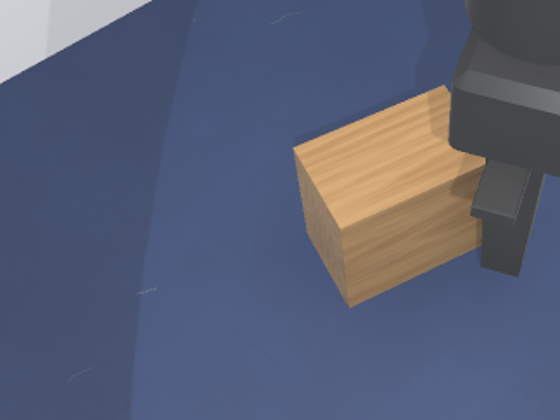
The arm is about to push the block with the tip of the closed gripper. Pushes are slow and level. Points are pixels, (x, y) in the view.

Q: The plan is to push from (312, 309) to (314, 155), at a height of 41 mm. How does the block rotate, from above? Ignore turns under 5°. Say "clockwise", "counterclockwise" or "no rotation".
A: clockwise

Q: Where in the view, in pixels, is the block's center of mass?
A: (395, 198)

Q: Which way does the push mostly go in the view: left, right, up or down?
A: up
